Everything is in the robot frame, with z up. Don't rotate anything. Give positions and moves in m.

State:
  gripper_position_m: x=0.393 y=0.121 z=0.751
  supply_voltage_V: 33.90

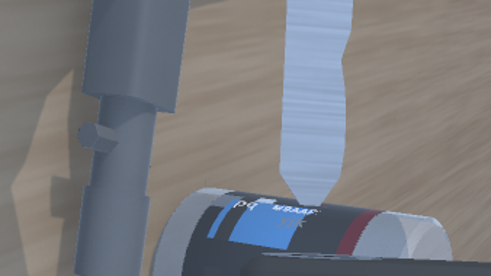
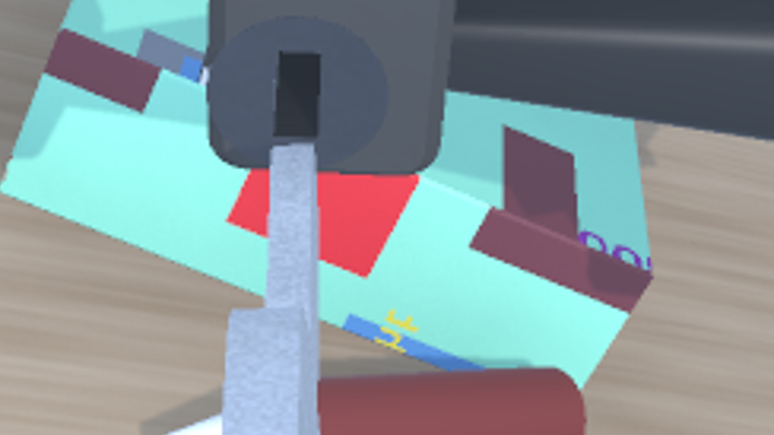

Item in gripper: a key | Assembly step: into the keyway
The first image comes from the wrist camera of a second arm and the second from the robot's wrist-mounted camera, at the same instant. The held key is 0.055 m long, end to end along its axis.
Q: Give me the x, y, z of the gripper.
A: x=0.393 y=0.121 z=0.751
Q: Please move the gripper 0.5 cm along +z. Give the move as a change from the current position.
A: x=0.000 y=0.000 z=0.005
